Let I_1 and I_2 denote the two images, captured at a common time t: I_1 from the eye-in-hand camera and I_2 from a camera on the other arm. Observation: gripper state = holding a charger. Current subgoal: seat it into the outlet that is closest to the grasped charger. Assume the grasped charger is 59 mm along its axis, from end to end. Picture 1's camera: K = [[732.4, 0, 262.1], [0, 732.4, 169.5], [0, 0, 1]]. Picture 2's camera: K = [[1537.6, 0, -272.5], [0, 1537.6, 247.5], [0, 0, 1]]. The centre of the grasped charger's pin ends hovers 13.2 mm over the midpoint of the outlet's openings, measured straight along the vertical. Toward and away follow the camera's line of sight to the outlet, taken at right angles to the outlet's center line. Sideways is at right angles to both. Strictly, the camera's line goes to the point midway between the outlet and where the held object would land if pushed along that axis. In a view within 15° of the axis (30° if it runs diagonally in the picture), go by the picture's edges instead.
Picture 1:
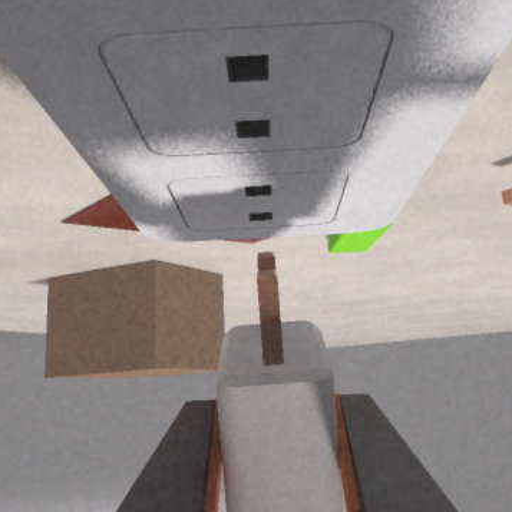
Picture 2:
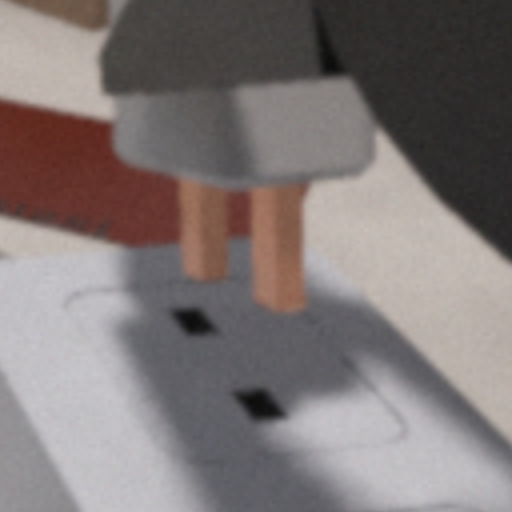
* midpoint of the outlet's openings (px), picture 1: (259, 204)
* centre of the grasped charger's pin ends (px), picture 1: (266, 262)
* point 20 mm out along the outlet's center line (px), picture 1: (264, 296)
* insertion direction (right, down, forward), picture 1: [-0.05, -0.95, 0.30]
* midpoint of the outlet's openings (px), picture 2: (225, 361)
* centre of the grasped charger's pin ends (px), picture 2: (240, 292)
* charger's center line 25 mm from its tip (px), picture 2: (235, 115)
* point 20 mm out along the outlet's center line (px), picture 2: (247, 243)
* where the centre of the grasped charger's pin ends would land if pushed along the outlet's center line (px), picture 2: (226, 369)
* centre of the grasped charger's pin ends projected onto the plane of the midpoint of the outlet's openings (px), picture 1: (263, 202)

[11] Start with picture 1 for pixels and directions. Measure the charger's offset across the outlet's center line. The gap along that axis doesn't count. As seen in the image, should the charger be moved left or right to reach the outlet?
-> Left

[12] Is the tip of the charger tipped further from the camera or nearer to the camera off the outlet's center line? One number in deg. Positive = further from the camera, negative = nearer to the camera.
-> -21

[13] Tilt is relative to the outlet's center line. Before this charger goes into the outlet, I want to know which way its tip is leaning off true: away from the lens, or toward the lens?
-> Toward the lens

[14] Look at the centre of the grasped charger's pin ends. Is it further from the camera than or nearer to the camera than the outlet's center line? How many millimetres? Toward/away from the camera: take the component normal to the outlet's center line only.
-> nearer, 1.9 mm

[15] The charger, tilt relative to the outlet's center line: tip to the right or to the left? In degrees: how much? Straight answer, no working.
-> left, 1 degree

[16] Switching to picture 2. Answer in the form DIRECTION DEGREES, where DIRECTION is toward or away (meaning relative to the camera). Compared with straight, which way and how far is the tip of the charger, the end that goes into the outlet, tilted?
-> toward 17

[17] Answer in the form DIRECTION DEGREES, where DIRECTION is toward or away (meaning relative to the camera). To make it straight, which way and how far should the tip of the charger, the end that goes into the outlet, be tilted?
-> away 17
